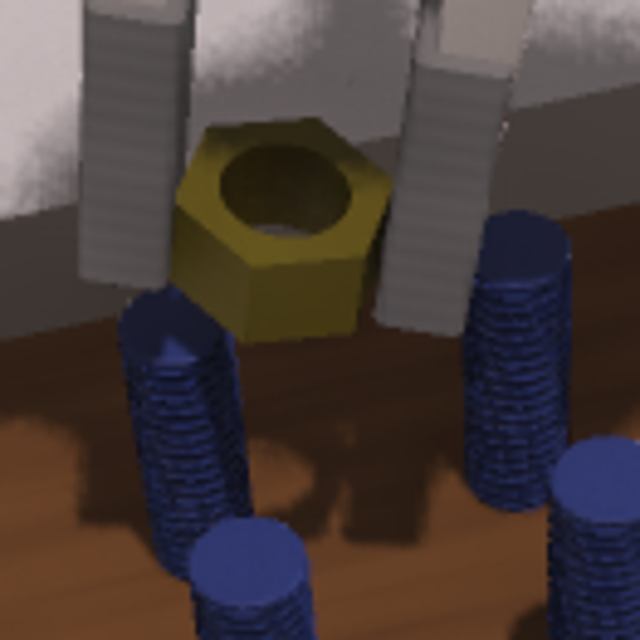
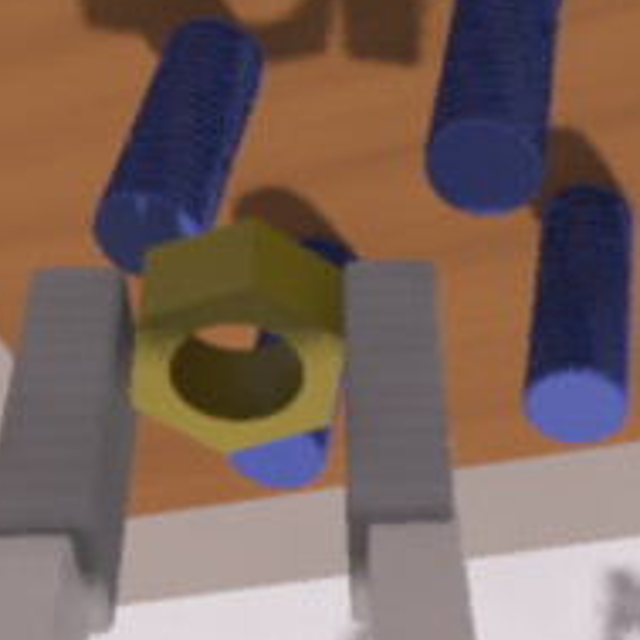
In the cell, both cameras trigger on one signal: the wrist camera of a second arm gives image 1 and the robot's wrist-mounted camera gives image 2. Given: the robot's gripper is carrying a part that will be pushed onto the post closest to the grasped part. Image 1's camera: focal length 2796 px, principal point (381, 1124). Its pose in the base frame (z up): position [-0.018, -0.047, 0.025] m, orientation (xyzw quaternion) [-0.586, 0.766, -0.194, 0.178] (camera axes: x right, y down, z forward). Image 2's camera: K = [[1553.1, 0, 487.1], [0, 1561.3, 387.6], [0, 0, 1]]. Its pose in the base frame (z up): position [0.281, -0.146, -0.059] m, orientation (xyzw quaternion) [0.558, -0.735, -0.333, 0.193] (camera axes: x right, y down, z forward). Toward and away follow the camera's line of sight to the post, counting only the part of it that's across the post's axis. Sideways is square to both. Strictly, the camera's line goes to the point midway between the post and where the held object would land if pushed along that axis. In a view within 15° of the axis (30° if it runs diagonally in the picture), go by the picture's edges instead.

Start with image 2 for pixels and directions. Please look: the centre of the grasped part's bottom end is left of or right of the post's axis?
Right
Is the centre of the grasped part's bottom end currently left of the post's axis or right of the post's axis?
Right
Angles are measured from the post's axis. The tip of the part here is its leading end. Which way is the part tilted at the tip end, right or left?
Left
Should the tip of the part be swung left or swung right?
It should be swung right.
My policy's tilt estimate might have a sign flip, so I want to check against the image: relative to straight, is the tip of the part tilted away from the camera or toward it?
The tip is tilted away from the camera.
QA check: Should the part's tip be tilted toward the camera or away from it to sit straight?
The tip should be tilted 3° toward the camera.
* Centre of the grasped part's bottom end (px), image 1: (276, 270)
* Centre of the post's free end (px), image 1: (173, 321)
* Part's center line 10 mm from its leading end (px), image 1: (285, 191)
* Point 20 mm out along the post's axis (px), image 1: (150, 164)
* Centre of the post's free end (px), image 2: (147, 240)
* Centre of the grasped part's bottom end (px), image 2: (241, 302)
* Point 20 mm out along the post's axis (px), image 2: (95, 377)
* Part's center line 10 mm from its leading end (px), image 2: (237, 373)
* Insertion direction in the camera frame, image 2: [0.09, -0.70, 0.70]
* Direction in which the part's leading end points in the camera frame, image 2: [-0.08, -0.70, 0.71]
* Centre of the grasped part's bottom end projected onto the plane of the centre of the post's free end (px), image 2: (255, 252)
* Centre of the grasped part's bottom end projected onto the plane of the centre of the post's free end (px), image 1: (282, 328)
